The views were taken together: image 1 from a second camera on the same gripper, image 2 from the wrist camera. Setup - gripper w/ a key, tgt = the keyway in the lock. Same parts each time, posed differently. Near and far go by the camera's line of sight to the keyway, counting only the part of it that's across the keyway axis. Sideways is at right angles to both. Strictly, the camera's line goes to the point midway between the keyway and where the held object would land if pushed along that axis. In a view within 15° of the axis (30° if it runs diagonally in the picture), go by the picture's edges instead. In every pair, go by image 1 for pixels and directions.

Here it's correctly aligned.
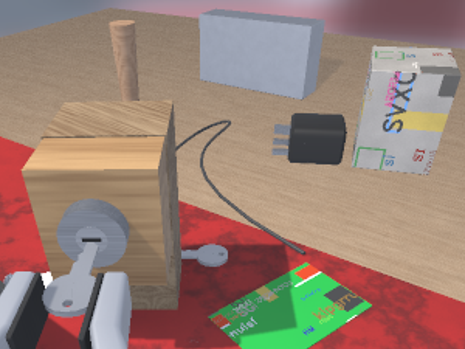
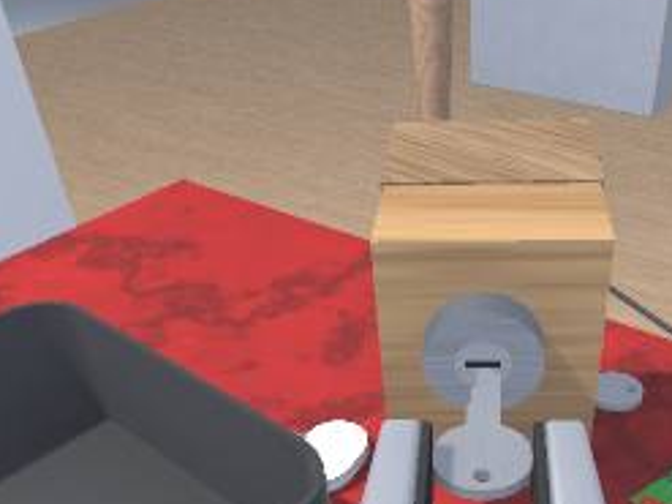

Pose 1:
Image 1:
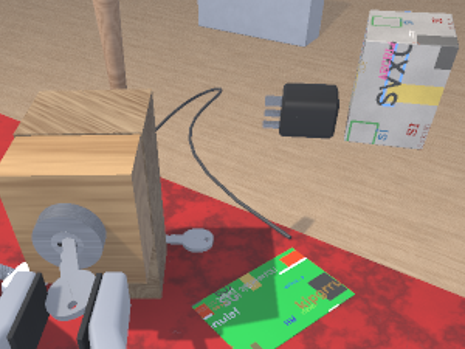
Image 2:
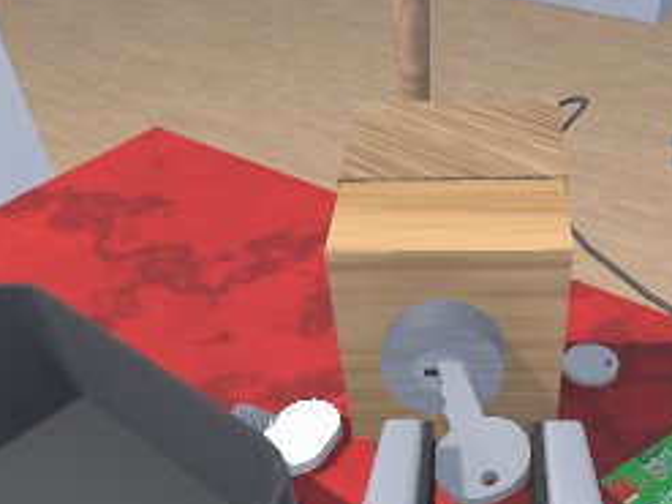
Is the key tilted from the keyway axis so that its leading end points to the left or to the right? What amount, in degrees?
Left, 16 deg

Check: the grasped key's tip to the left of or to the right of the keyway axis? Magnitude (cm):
Left, 0.12 cm

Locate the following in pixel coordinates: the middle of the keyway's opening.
(67, 244)

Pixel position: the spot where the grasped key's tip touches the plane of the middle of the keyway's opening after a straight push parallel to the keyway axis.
(66, 239)

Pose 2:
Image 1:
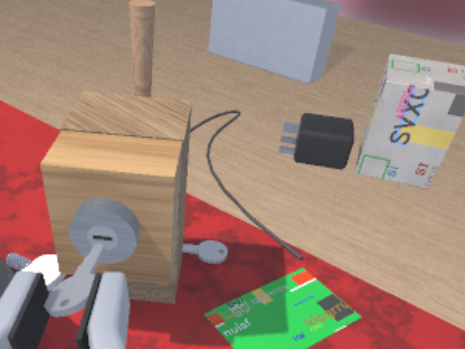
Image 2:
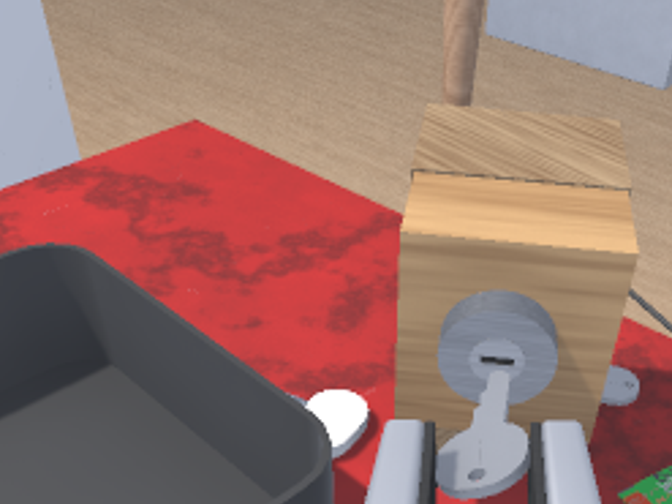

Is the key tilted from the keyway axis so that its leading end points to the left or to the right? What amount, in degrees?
Right, 5 deg

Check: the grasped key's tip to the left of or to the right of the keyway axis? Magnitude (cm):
Left, 0.07 cm

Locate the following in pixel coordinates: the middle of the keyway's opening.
(102, 238)

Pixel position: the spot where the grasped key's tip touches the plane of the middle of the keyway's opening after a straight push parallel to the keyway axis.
(102, 234)

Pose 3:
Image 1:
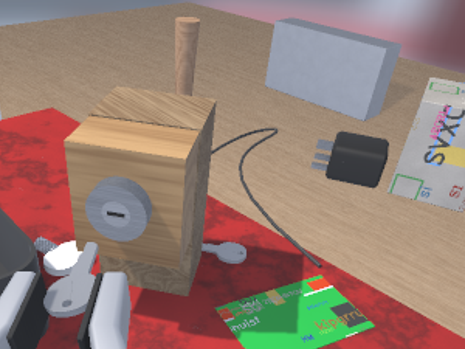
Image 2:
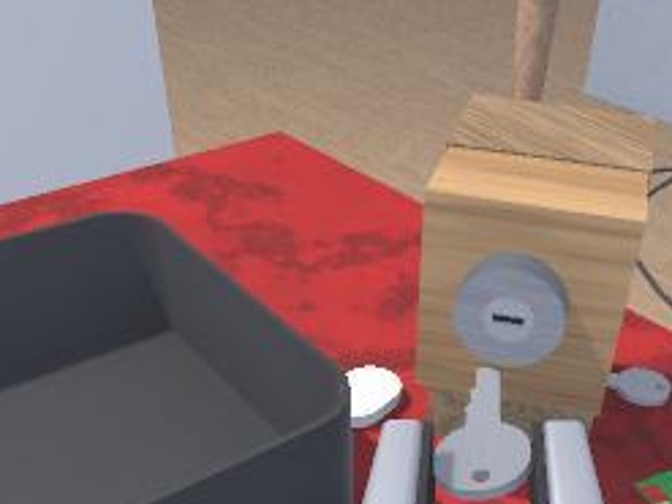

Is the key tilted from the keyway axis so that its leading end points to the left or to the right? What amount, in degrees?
Left, 8 deg

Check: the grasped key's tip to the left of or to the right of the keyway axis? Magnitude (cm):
Left, 0.26 cm

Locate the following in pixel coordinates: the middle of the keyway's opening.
(115, 214)

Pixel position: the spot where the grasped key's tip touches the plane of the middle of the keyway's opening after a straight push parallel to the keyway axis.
(110, 212)

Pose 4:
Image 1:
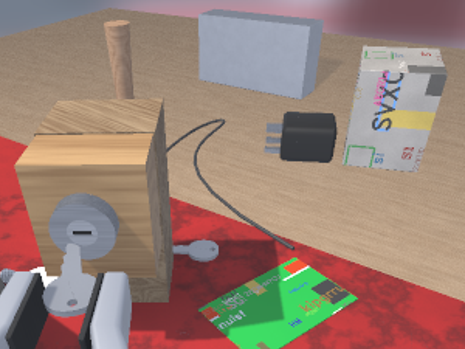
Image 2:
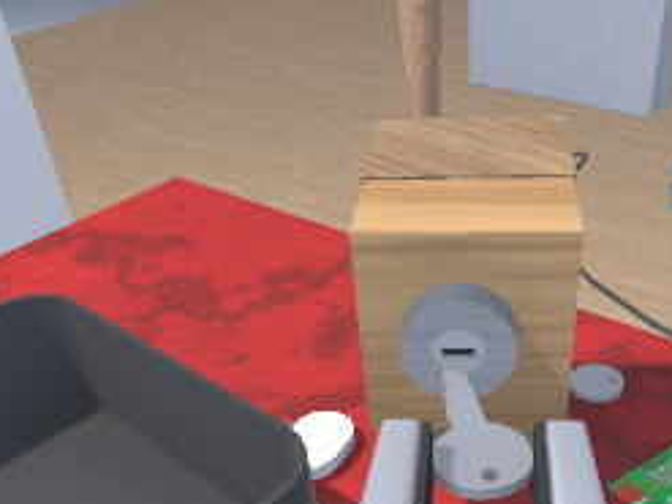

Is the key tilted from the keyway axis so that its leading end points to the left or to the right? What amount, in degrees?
Left, 14 deg

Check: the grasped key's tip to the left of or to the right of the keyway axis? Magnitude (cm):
Left, 0.31 cm

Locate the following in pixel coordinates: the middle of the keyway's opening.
(82, 233)

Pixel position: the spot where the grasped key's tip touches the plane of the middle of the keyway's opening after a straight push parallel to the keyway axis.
(76, 230)
